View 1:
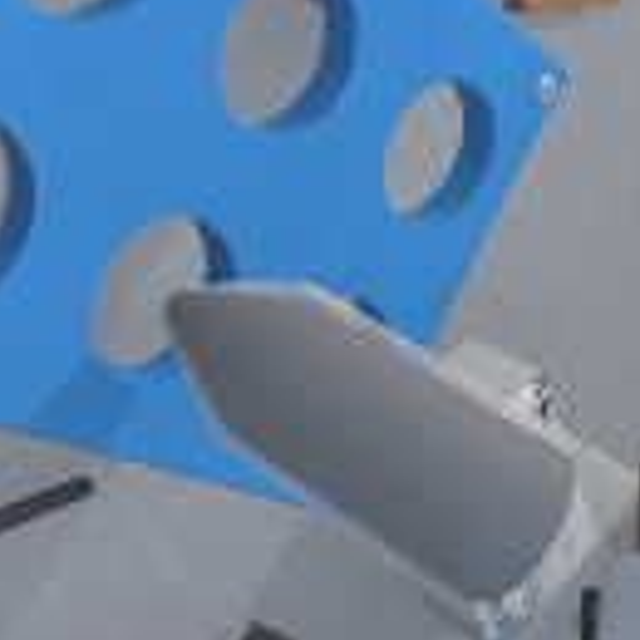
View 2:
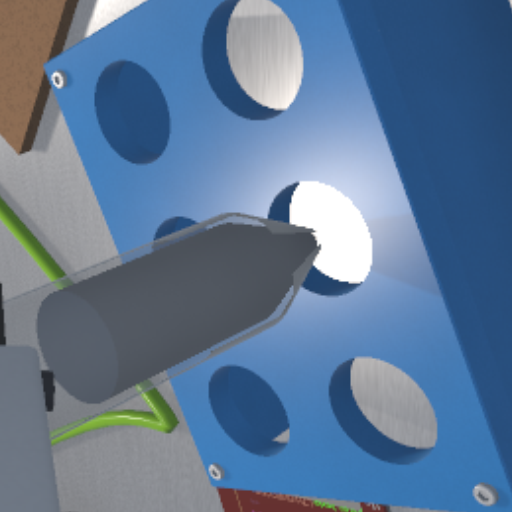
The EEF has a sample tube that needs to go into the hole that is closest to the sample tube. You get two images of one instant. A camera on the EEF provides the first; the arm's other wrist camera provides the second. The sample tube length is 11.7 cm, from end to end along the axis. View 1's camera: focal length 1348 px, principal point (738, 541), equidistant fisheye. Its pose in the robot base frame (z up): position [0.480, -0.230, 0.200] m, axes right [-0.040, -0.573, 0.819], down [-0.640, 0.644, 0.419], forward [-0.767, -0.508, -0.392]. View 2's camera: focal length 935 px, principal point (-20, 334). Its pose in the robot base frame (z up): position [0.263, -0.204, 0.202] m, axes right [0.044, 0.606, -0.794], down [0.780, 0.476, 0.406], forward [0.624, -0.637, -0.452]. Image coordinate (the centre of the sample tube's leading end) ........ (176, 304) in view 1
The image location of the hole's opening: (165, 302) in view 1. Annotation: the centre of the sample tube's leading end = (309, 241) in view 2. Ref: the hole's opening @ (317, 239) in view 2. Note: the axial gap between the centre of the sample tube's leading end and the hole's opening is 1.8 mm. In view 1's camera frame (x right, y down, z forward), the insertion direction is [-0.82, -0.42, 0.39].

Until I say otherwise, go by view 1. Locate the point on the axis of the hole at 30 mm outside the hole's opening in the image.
(299, 376)
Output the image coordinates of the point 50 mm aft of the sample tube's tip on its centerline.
(428, 468)
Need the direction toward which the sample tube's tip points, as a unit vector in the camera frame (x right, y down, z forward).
[-0.82, -0.48, 0.32]
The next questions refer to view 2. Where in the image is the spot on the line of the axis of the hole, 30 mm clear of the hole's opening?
(217, 296)
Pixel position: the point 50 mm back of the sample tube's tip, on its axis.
(136, 320)
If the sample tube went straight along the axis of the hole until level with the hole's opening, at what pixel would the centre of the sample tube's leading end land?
(314, 238)
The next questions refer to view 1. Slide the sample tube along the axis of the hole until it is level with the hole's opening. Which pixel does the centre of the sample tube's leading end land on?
(169, 300)
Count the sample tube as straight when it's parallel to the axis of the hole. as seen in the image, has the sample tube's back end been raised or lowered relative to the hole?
it's been lowered.
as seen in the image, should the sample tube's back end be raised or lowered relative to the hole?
it should be raised.
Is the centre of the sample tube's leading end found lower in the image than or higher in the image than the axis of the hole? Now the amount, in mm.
Higher, 0.4 mm
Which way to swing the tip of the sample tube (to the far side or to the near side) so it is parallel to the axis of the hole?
Far side
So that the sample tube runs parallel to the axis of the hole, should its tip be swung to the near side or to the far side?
Far side
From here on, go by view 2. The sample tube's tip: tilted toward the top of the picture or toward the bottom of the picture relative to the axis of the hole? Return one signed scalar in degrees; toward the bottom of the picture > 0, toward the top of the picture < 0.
3
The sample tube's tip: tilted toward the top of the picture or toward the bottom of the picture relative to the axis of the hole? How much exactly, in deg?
Down, 3°
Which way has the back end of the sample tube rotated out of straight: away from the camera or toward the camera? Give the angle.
Toward the camera, 4°
